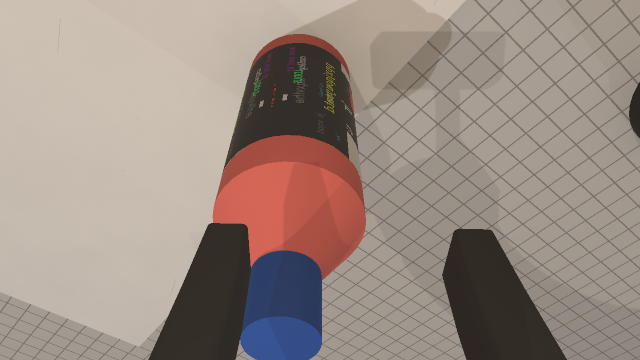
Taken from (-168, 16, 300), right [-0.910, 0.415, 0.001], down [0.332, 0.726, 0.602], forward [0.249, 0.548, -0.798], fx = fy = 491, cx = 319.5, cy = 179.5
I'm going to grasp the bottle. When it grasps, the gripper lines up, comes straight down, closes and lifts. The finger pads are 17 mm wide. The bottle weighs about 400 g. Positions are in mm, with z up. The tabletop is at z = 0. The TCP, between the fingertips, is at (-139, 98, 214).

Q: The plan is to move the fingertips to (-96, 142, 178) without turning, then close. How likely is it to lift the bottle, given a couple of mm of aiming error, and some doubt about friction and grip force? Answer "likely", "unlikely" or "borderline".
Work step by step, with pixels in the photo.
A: Open fingertips: (219, 289) and (349, 292)
Their height above the table: 178 mm
Way in: clear.
The fingers overlap it by 22 mm from their tips.
Width at the pads: 27 mm
Once gripped, the pads press on it head-on.
Weight: about 400 g
Center of mass: (294, 150), 1 mm horizontally from the middle of where it's gripped
The pads can hold that.
Answer: likely

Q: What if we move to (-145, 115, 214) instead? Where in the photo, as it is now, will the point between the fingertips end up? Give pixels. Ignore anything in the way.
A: (395, 284)

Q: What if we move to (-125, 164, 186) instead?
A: (379, 323)

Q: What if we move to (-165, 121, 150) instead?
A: (431, 145)

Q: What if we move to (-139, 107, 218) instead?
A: (363, 286)
